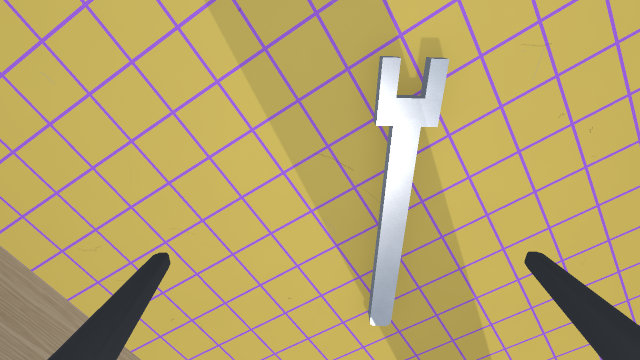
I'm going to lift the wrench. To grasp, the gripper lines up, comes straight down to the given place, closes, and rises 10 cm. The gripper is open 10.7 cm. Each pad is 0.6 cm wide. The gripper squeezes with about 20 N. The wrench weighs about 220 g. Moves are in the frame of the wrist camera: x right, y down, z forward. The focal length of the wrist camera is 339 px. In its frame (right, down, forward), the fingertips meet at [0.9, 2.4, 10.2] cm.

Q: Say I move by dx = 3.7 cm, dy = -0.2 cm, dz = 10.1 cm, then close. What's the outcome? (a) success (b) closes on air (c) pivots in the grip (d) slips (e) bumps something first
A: b
